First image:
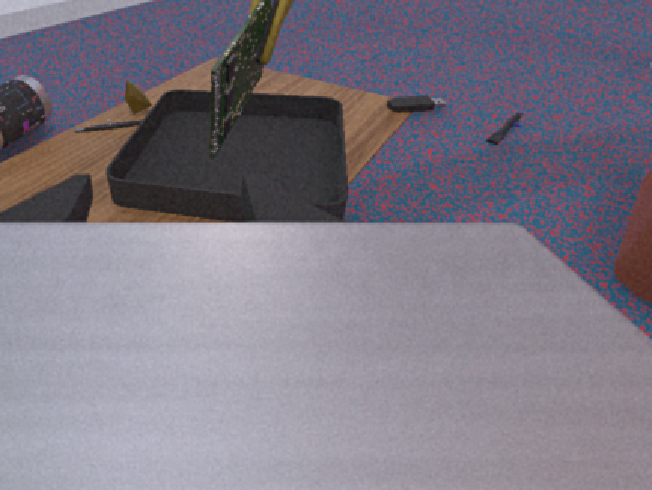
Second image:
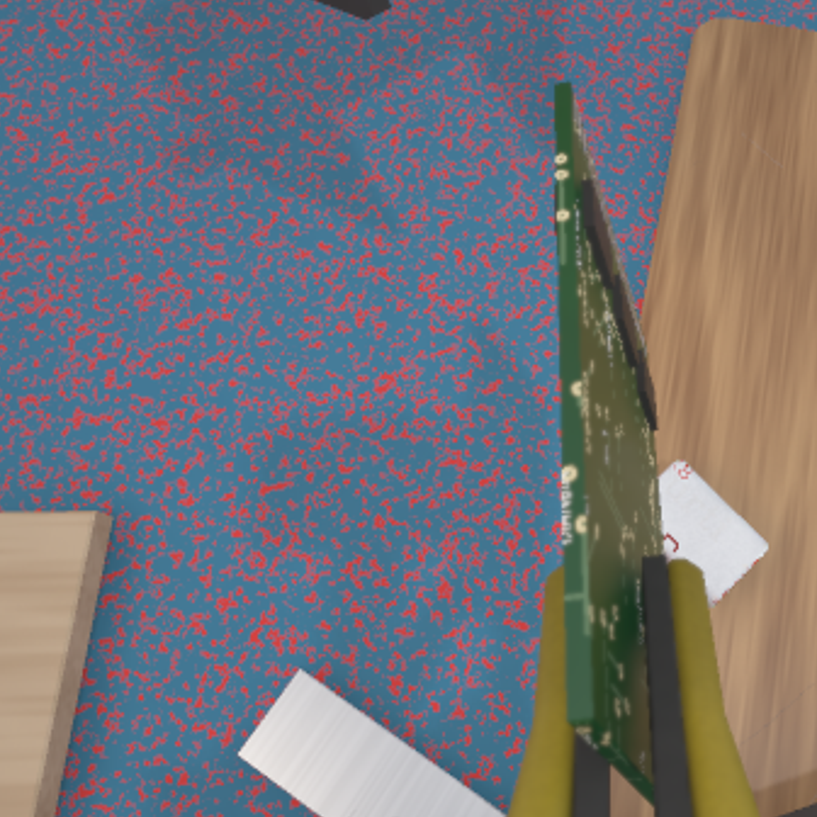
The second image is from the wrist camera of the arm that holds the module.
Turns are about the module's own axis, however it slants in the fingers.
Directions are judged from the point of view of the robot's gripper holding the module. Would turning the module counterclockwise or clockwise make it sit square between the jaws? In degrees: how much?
clockwise, 9.7 degrees
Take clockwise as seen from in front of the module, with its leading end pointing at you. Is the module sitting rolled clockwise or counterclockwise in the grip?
clockwise
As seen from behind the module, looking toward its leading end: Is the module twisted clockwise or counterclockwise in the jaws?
counterclockwise
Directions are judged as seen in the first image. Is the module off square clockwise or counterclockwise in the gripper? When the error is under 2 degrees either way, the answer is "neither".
clockwise
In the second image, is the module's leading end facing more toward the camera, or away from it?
away
